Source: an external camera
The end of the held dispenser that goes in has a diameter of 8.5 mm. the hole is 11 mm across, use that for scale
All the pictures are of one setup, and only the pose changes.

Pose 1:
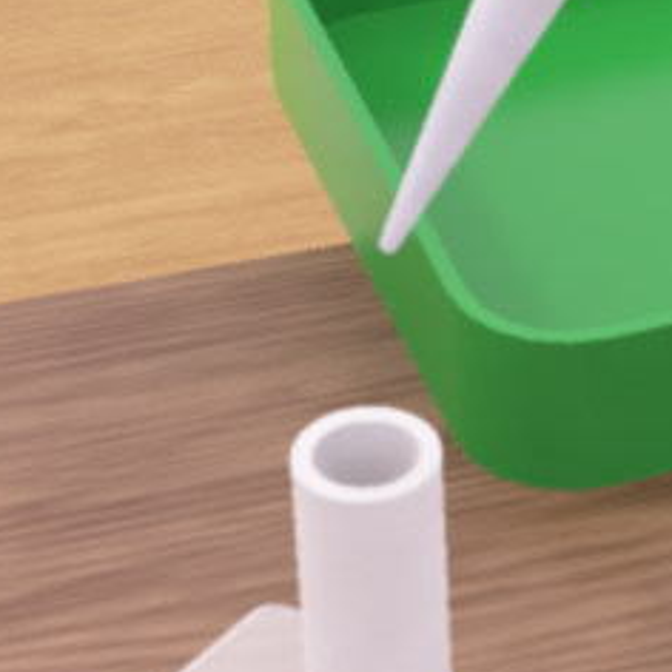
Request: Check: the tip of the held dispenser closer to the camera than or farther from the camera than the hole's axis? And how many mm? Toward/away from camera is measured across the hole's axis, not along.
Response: closer, 1.9 mm
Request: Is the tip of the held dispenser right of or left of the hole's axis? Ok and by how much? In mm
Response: right, 3.2 mm
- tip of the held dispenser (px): (388, 245)
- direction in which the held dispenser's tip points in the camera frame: [-0.40, 0.59, 0.70]
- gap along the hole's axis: 26.5 mm

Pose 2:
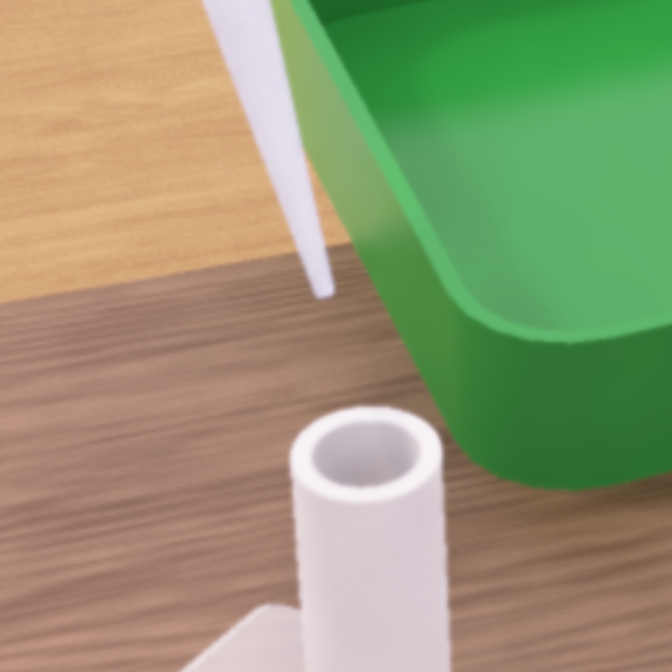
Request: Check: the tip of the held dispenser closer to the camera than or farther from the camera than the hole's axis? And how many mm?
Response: closer, 3.1 mm
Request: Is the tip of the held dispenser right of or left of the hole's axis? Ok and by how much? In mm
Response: left, 3.0 mm
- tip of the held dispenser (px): (325, 292)
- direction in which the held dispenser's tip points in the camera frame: [0.21, 0.91, 0.36]
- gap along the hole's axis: 22.3 mm

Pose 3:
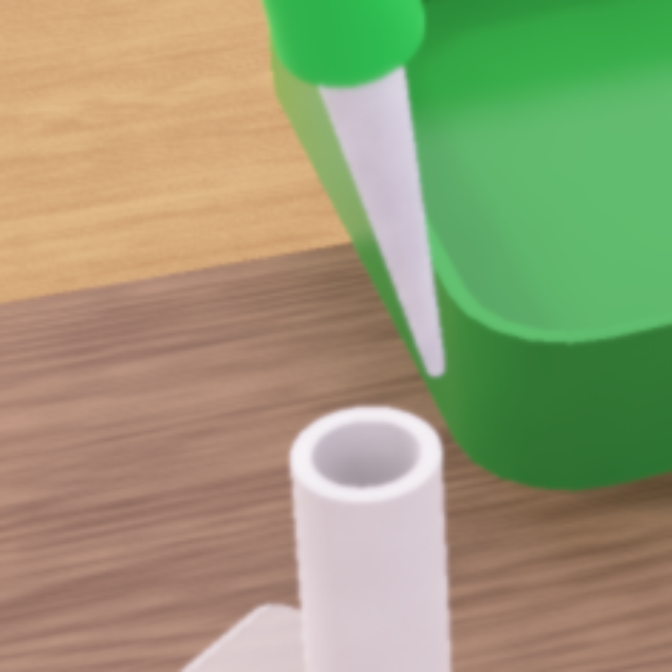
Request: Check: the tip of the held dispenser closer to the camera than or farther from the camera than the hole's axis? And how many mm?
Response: farther, 6.3 mm
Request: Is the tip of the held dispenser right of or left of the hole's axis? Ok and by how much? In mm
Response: right, 7.3 mm
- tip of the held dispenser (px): (436, 368)
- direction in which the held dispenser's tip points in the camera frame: [0.04, 0.65, 0.76]
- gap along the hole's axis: 5.2 mm

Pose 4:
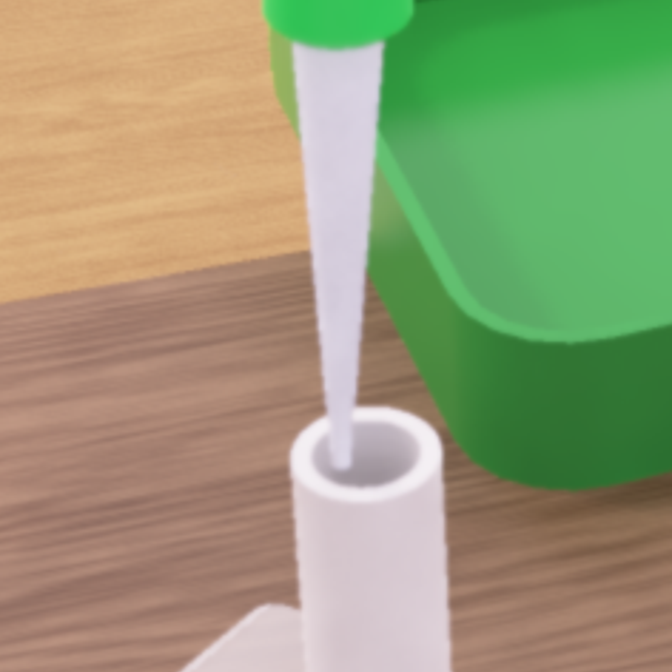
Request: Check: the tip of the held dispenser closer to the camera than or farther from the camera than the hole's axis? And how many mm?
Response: closer, 3.2 mm
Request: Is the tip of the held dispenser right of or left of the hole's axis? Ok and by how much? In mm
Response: left, 2.5 mm
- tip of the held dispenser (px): (341, 463)
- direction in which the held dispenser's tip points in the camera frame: [-0.08, 0.85, 0.51]
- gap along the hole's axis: 1.5 mm

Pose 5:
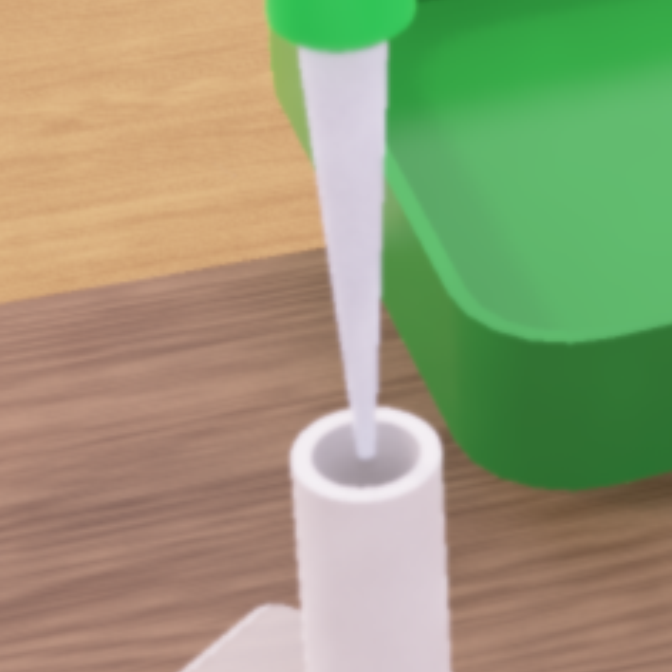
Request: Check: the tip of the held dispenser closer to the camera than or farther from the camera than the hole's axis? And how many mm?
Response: 0.0 mm
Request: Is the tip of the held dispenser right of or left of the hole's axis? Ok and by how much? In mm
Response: 0.0 mm
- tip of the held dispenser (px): (366, 452)
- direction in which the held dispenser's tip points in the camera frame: [-0.04, 0.84, 0.54]
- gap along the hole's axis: 0.2 mm

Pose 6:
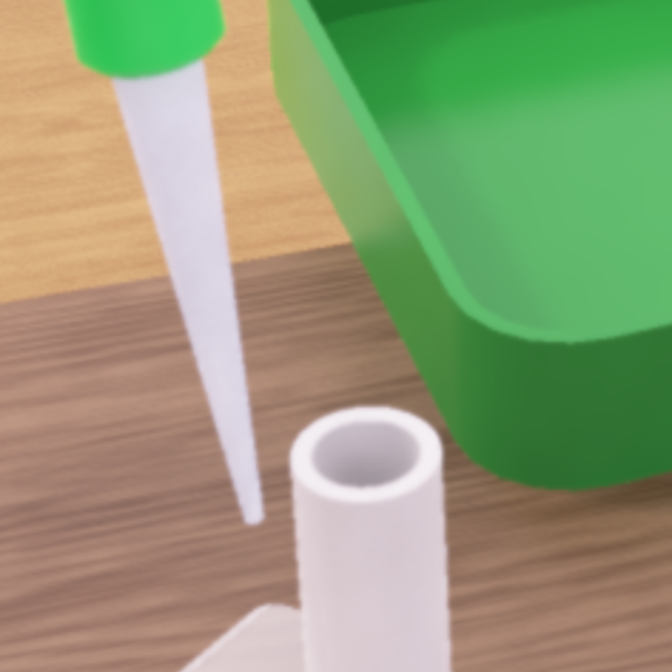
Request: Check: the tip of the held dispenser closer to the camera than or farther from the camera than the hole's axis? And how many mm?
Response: closer, 8.8 mm
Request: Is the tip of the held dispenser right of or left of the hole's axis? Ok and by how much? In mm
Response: left, 11.2 mm
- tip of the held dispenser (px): (254, 518)
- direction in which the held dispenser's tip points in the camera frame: [0.10, 0.89, 0.45]
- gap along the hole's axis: 0.3 mm

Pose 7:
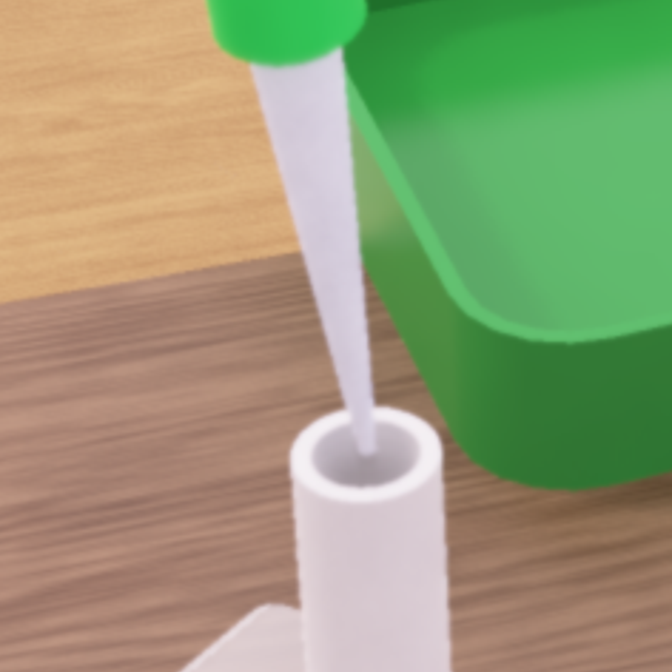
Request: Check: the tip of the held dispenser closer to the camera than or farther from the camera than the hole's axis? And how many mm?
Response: closer, 8.6 mm
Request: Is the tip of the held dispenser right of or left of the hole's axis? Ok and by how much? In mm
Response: right, 0.2 mm
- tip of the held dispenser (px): (367, 448)
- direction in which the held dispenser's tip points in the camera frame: [0.04, 0.79, 0.61]
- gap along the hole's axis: 7.5 mm

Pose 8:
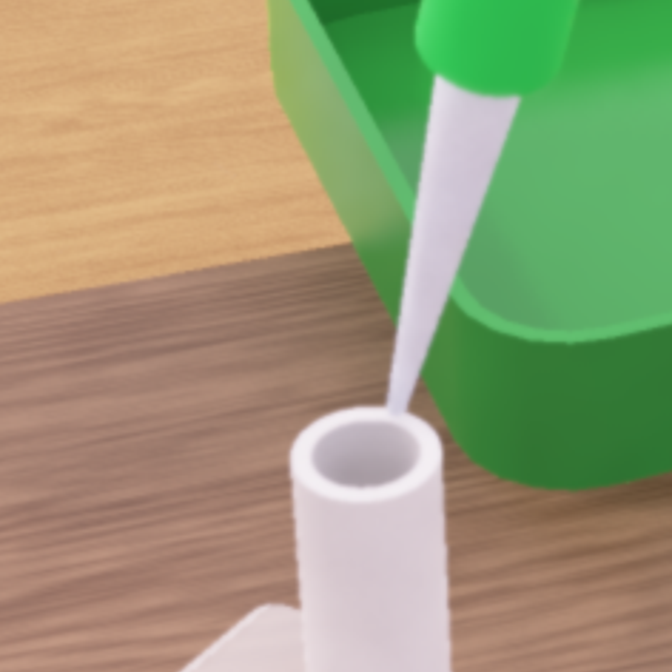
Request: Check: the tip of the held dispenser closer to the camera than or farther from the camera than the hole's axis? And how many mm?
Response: farther, 5.5 mm
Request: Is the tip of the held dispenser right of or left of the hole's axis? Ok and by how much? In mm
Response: right, 3.1 mm
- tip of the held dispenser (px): (395, 410)
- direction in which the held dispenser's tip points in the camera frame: [-0.26, 0.71, 0.66]
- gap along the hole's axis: 0.8 mm
